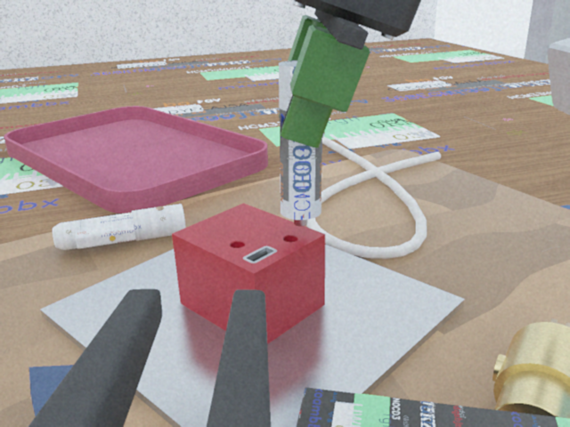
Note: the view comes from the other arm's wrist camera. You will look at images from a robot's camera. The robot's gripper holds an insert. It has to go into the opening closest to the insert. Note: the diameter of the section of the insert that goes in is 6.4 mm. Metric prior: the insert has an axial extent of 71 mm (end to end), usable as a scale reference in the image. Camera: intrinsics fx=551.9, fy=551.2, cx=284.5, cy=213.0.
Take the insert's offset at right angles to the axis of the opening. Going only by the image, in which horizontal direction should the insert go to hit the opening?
Leftward

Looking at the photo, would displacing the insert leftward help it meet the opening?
Yes

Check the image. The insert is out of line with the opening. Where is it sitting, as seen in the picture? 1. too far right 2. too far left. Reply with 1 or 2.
1

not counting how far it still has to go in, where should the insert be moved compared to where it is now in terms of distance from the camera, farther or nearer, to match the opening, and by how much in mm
nearer, 4.6 mm

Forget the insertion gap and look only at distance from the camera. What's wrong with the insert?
Too far from the camera.

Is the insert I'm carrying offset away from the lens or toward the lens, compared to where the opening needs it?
It's offset away from the lens.
